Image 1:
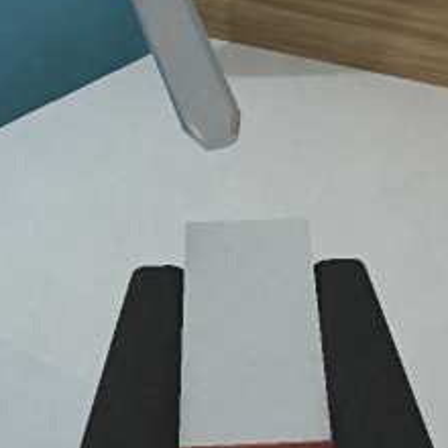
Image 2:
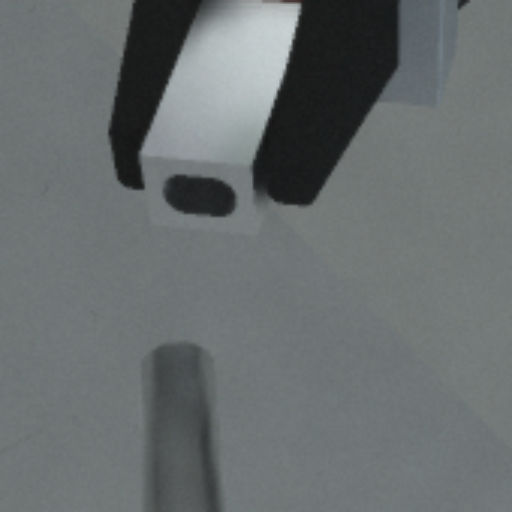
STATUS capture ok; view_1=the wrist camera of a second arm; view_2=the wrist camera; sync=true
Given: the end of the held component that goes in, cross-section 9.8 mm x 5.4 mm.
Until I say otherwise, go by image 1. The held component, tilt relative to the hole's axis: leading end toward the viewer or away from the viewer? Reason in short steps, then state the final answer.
Leading end at x=220, y=142
30 mm back along its center line: x=163, y=6
If it were straight, that would be at x=219, y=41
The difference has a component of 43.6 px toward the viewer
At about 5.1 px/mm, that's 43.6 / 5.1 = 8.5 mm
Its back end leans asin(8.5 / 30) = 16° that way, so its leading end points away from the viewer
Answer: away
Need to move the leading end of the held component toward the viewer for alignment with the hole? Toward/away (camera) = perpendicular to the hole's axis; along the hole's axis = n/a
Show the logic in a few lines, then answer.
Image 1: leading end at x=220, y=142, hole at x=248, y=252
Image 2: leading end at x=176, y=352, hole at x=199, y=196
Let g be the gap along the axis, d the offset away from image 1's camera, and s the offset to the right in image 1
s ≈ -3.7 mm
In image 1 it looks 17.4 mm out along the axis: 0.68 g - 0.73 d - 0.01 s = 17.4
In image 2 it looks 19.1 mm out along the axis: 0.67 g + 0.67 d + 0.3 s = 19.1
Solving: g = 27.9 mm, d = 2.2 mm
Answer: yes
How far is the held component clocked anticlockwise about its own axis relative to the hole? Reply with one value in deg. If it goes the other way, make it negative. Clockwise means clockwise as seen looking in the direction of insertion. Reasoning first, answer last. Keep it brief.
Across its leading end, its midline runs from x=202, y=146 to x=238, y=138
Matched to the hole, that would run from x=202, y=147 to x=238, y=138
So it's rolled about 2° anticlockwise
Answer: 2
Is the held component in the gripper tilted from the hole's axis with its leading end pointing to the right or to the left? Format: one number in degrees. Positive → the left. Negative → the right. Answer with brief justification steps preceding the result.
Leading end at x=220, y=142
30 mm back along its center line: x=163, y=6
If it were straight, that would be at x=219, y=41
The difference has a component of 53.3 px to the left
At about 5.77 px/mm, that's 53.3 / 5.77 = 9.2 mm
Its back end leans asin(9.2 / 30) = 18° that way, so its leading end points to the right
Answer: -18
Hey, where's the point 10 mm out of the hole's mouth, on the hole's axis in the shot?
x=246, y=204
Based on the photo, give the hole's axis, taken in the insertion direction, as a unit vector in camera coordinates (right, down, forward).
[0.07, 0.69, -0.72]
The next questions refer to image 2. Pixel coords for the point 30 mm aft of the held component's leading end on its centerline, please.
x=182, y=471
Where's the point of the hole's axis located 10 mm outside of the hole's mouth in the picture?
x=181, y=244
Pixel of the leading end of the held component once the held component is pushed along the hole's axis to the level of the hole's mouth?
x=226, y=211
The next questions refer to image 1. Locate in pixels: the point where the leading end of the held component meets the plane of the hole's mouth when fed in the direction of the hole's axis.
x=221, y=265
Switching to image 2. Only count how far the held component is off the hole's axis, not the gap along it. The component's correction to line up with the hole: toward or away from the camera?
Toward
